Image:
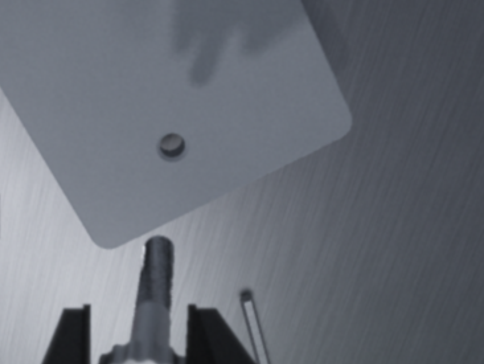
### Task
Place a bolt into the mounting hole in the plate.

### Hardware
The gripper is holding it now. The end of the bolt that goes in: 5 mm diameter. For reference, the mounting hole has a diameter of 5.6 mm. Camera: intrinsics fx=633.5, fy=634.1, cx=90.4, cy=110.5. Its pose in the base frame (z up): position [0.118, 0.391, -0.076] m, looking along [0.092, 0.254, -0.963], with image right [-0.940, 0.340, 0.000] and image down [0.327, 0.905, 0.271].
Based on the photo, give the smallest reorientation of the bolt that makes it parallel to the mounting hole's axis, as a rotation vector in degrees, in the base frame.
[-3, -8, 0]

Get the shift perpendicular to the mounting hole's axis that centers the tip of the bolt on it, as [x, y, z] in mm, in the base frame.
[-7.7, -0.2, 0.0]

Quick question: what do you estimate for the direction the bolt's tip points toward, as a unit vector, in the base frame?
[-0.14, 0.06, -0.99]

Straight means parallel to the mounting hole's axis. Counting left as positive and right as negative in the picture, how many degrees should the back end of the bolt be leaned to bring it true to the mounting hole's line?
-8°

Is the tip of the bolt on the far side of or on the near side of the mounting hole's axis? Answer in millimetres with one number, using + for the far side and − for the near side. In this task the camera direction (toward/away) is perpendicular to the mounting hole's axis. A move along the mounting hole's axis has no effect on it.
0.5

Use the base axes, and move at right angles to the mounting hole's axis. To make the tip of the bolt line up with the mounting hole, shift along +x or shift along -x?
-x

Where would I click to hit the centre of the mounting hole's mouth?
(172, 146)

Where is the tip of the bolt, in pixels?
(159, 248)

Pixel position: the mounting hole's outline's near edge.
(169, 134)

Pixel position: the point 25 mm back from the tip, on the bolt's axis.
(149, 347)

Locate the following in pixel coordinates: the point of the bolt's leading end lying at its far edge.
(163, 262)

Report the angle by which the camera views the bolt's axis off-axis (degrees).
27°

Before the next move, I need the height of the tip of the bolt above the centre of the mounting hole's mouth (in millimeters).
41.2 mm

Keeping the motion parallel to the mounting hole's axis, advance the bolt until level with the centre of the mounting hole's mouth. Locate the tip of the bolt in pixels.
(139, 158)

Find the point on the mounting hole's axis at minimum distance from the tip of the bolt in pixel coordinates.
(205, 232)
